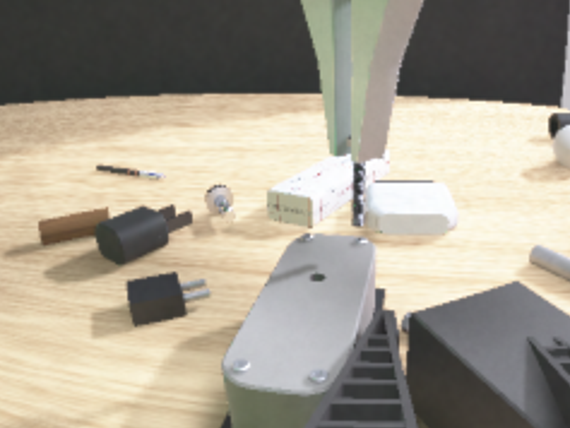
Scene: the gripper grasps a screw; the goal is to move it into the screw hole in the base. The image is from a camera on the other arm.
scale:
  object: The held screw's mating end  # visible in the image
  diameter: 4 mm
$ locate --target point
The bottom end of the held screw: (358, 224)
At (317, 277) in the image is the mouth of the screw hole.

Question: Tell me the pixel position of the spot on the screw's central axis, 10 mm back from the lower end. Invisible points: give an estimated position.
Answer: (358, 193)
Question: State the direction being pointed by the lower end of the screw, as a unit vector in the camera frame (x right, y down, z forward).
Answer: [-0.01, 0.91, 0.42]
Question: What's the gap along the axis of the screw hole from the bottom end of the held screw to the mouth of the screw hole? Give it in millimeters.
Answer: 9.5 mm
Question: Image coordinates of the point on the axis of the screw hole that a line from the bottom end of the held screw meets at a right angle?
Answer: (316, 247)
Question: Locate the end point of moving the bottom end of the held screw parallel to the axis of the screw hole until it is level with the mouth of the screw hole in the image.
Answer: (357, 253)
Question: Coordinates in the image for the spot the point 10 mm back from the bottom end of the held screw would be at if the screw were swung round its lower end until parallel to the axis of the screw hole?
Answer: (358, 193)
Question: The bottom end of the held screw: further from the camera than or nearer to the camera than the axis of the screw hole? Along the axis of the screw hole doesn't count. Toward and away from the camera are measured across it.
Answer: Further
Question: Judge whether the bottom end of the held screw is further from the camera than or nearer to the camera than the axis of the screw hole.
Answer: Further
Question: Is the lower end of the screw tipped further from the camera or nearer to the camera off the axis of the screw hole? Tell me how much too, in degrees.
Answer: 0°
